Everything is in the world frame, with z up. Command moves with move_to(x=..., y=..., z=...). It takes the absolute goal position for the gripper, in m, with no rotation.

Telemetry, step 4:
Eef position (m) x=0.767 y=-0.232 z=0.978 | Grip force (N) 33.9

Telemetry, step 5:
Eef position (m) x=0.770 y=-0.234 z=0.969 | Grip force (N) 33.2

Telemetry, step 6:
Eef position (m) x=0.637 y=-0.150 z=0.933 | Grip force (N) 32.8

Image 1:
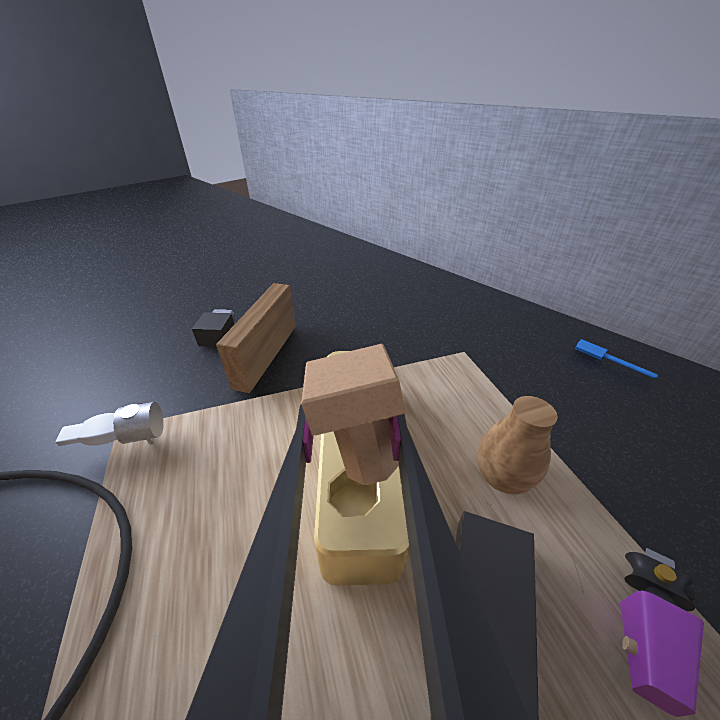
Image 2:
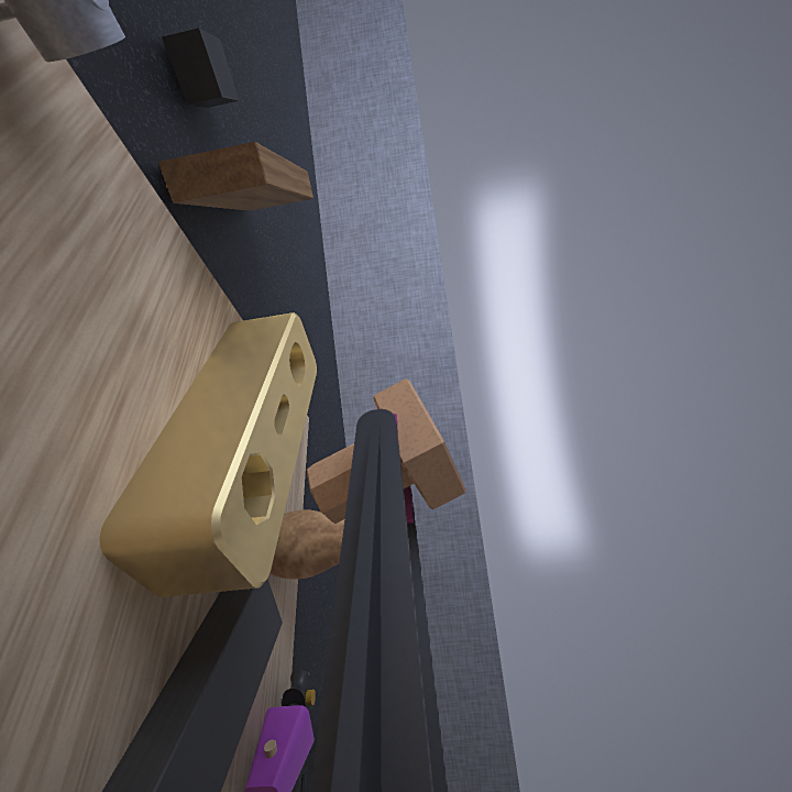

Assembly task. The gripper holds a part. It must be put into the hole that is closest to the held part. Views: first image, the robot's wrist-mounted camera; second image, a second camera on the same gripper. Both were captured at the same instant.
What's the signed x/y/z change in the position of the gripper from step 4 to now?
x=-0.130 y=0.082 z=-0.045
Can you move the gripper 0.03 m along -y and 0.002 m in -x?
move_to(x=0.635, y=-0.180, z=0.933)
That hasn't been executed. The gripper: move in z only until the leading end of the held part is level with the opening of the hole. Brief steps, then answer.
Now at x=0.637 y=-0.150 z=0.933
Move by x=0.000 y=0.000 z=-0.023
x: 0.637 + 0.000 = 0.637
y: -0.150 + 0.000 = -0.150
z: 0.933 - 0.023 = 0.910
=> move_to(x=0.637, y=-0.150, z=0.910)
